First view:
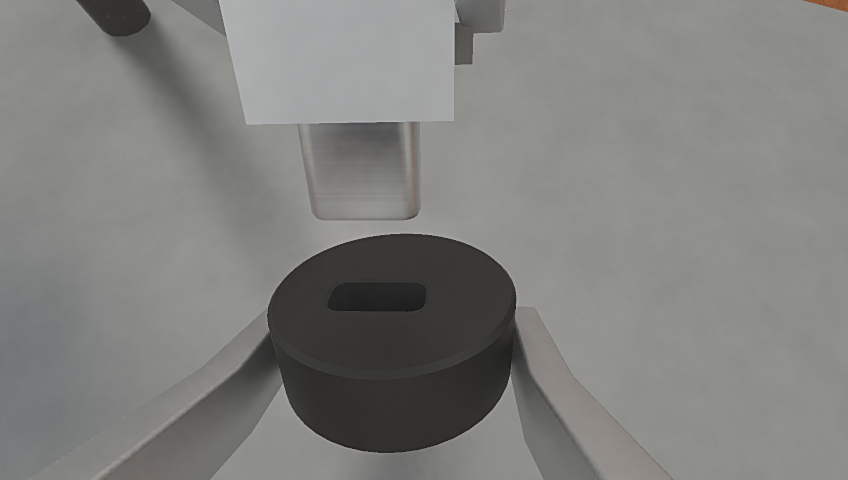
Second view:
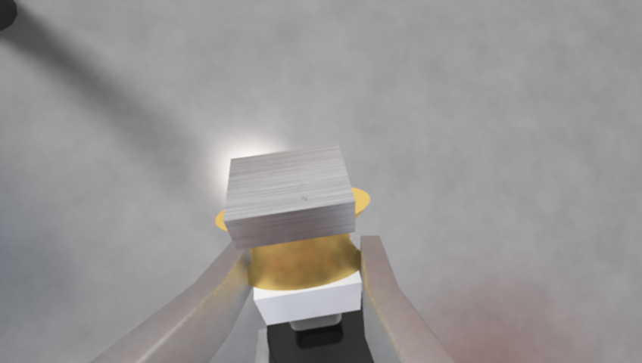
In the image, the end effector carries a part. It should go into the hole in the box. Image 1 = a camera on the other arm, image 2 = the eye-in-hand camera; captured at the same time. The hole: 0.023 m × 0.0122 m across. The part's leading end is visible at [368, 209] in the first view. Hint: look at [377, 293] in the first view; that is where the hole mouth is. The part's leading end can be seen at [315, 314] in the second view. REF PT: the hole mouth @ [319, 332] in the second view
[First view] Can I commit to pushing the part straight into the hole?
Yes. It's lined up and straight, so slide it straight in.

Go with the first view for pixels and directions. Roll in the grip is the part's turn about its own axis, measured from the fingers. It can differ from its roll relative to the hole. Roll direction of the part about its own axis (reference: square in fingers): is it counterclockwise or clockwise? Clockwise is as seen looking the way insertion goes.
Counterclockwise
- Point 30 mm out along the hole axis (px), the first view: [364, 170]
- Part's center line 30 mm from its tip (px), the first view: [353, 54]
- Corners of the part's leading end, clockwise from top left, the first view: [326, 200], [420, 199], [416, 220], [310, 220]
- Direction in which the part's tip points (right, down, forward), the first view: [0.03, 0.89, 0.45]
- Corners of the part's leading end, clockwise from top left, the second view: [290, 306], [336, 298], [341, 323], [292, 331]
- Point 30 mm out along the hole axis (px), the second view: [313, 306]
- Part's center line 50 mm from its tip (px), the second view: [302, 254]
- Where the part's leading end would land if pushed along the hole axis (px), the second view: [319, 332]
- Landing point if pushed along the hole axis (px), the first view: [377, 293]
